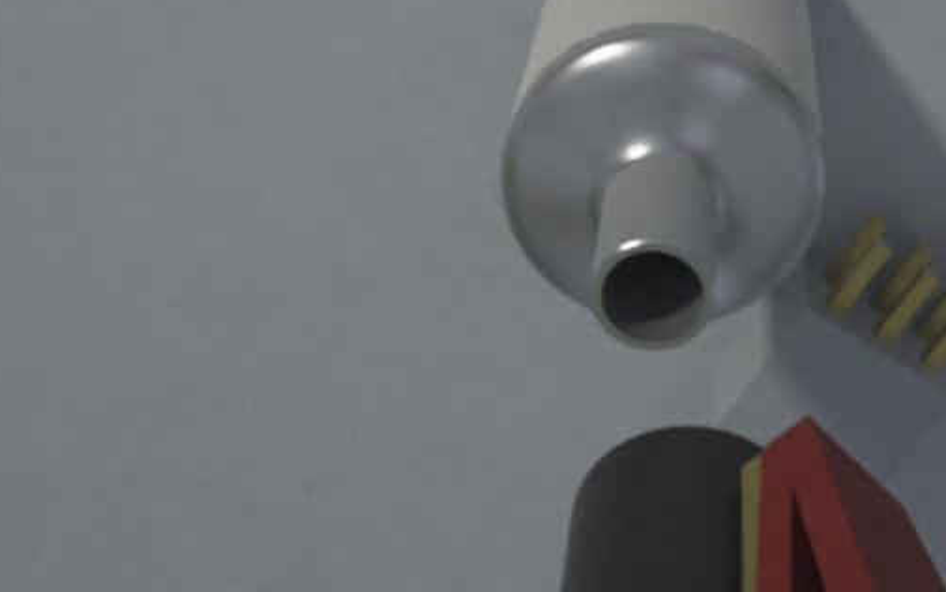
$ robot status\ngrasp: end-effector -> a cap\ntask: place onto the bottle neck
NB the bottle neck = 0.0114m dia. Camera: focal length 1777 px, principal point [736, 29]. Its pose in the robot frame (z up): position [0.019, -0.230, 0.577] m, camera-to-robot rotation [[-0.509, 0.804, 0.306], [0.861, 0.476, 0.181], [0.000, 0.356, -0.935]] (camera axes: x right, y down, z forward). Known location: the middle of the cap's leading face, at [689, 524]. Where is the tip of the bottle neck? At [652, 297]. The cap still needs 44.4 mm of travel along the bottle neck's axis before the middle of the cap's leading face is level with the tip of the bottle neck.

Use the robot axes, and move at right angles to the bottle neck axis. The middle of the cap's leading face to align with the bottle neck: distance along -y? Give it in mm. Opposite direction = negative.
-0.4
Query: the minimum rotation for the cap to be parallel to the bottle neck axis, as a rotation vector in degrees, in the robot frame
[0, 0, 0]
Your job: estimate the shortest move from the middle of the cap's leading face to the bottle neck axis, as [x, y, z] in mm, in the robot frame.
[9.4, 0.4, 0.0]
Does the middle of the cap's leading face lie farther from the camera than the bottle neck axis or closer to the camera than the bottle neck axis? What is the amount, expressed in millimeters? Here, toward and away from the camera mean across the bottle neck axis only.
Closer, 8.6 mm
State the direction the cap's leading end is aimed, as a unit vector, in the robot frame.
[0.00, 0.00, -1.00]
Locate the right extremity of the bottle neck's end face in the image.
[715, 301]
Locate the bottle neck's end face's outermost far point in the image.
[649, 352]
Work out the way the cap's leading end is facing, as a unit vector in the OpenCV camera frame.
[0.00, -0.36, 0.93]
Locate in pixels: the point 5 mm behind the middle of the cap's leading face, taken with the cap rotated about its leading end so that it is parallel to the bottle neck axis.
[687, 573]
